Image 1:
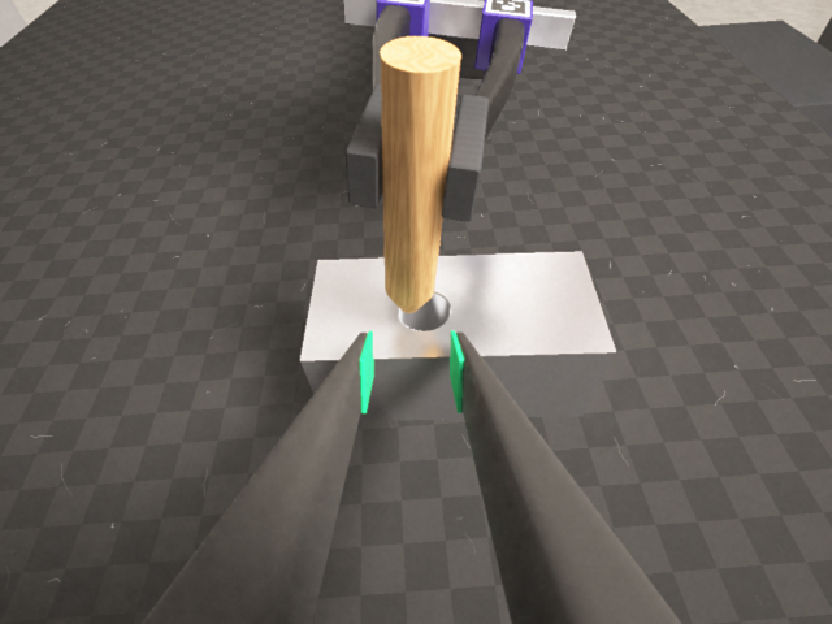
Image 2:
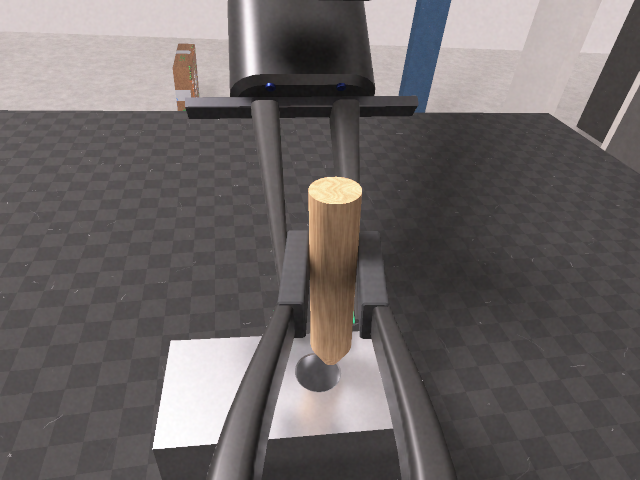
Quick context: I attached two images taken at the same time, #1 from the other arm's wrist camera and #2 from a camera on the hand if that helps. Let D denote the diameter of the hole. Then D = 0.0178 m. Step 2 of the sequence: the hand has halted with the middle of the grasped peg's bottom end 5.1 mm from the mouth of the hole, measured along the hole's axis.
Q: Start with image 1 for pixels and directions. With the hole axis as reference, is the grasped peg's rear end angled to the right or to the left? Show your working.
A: Lower end at [409, 305]
50 mm back along its center line: [414, 177]
If it were straight, that would be at [399, 175]
The difference has a component of 14.9 px to the right
At about 4.02 px/mm, that's 14.9 / 4.02 = 3.7 mm
Its rear end leans asin(3.7 / 50) = 4° that way, so its lower end points to the left
So: right
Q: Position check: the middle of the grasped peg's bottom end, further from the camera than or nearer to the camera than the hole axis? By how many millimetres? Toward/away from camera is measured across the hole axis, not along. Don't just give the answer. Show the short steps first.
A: Image 1: lower end at [409, 305], hole at [424, 309]
Image 2: lower end at [330, 358], hole at [318, 371]
Let g be the gap along the axis, d the offset away from image 1's camera, and s the offset to the right in image 1
s ≈ -5.1 mm
In image 1 it looks 1.6 mm out along the axis: 0.64 g + 0.76 d + 0.02 s = 1.6
In image 2 it looks 5.8 mm out along the axis: 0.58 g - 0.78 d - 0.21 s = 5.8
Solving: g = 5.2 mm, d = -2.2 mm
So: 2.2 mm nearer
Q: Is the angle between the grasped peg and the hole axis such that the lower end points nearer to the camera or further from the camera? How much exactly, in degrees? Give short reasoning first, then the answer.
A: Lower end at [409, 305]
50 mm back along its center line: [414, 177]
If it were straight, that would be at [399, 175]
The difference has a component of 2.9 px nearer to the camera
At about 2.34 px/mm, that's 2.9 / 2.34 = 1.2 mm
Its rear end leans asin(1.2 / 50) = 1° that way, so its lower end points further from the camera
So: 1° further
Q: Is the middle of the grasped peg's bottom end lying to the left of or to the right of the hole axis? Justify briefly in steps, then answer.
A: Lower end at [409, 305], hole at [424, 309]
Gap along the axis ≈ 5.1 mm
Pushed straight in, it lands at [409, 315]
Its miss has a component of 14.7 px to the left
Scale that way ≈ 2.9 px/mm
Offset = 14.7 / 2.9 = 5.1 mm
So: left
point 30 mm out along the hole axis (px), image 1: [422, 244]
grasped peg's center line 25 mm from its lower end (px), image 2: [331, 315]
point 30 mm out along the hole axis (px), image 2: [324, 321]
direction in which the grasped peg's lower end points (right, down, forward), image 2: [0.00, 0.80, 0.60]
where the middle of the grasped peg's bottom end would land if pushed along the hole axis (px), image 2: [329, 366]
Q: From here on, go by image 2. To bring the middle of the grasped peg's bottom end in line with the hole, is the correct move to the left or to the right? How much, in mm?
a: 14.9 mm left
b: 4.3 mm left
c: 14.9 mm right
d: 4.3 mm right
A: b
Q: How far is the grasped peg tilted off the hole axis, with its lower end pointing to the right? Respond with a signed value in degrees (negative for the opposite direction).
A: +4
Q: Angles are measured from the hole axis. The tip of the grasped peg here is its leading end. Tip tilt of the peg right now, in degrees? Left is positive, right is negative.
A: -4°
